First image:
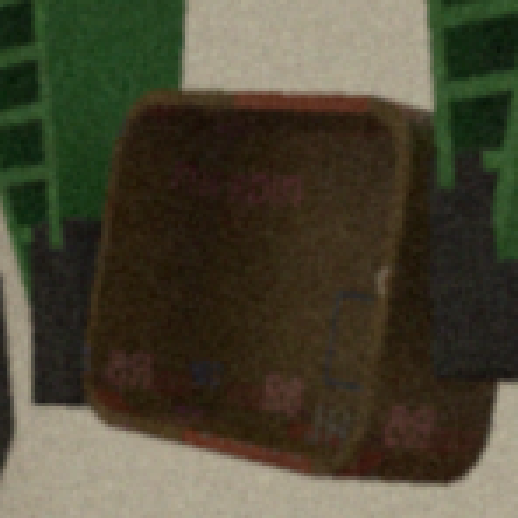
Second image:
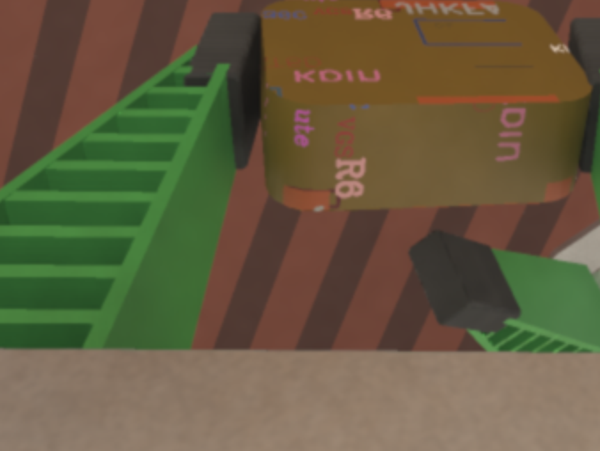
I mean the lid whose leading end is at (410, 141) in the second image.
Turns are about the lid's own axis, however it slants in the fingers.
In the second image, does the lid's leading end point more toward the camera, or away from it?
Away

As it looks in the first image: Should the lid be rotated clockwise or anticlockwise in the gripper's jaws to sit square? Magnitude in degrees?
Anticlockwise, 11°

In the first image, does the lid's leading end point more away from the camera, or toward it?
Toward

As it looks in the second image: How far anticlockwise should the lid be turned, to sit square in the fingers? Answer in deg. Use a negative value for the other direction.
-11

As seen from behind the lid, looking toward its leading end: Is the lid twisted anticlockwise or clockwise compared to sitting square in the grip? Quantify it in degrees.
Anticlockwise, 11°
